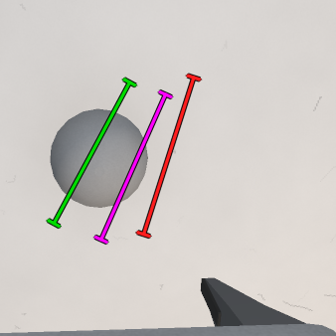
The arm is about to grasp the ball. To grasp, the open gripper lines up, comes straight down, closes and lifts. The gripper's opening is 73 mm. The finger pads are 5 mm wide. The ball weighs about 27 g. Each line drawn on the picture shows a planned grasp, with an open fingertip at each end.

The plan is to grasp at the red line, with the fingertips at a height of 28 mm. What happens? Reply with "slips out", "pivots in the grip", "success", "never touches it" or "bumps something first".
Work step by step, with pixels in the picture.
Open fingertips: [143, 234] and [193, 77]
Way in: clear.
Between the pads: nothing. They close 5 mm to the side of it.
Answer: never touches it
